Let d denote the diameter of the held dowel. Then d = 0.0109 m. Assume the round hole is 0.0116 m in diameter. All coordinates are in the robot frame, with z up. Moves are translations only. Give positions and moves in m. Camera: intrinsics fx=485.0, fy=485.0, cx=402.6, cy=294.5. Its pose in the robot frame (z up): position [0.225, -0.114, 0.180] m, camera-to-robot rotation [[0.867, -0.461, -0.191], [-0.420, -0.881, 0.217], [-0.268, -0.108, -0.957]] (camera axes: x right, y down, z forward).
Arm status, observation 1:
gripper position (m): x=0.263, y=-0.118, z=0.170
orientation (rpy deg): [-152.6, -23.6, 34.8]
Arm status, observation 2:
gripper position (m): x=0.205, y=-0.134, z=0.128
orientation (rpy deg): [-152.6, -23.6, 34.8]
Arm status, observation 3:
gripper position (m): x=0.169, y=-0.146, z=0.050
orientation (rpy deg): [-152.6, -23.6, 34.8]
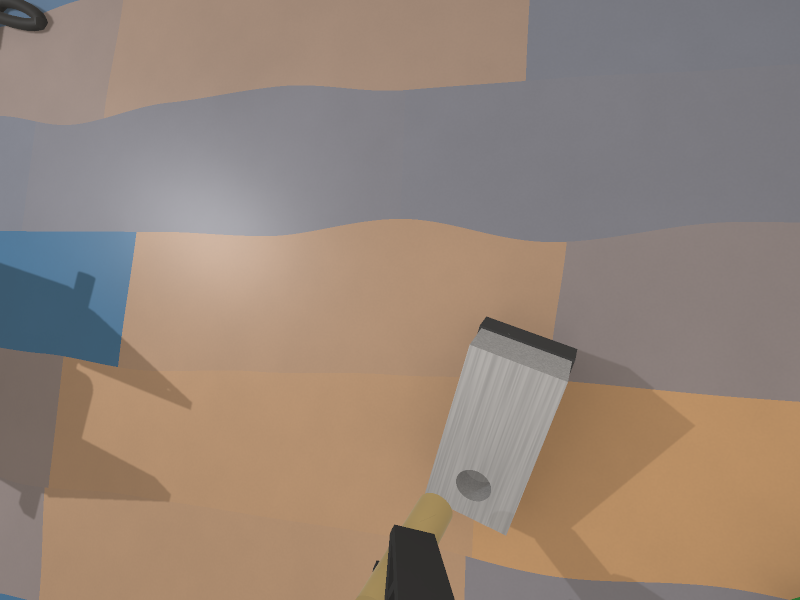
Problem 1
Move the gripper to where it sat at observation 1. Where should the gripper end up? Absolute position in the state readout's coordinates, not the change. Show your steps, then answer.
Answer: Now at x=0.169, y=-0.146, z=0.050
Move by x=0.094, y=0.028, z=0.120
x: 0.169 + 0.094 = 0.263
y: -0.146 + 0.028 = -0.118
z: 0.050 + 0.120 = 0.170
So: x=0.263, y=-0.118, z=0.170

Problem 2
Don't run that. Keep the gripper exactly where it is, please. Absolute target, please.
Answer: x=0.169, y=-0.146, z=0.050

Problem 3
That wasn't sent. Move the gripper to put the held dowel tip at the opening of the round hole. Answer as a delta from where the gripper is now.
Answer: x=0.010, y=-0.001, z=-0.016

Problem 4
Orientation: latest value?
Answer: [-152.6, -23.6, 34.8]
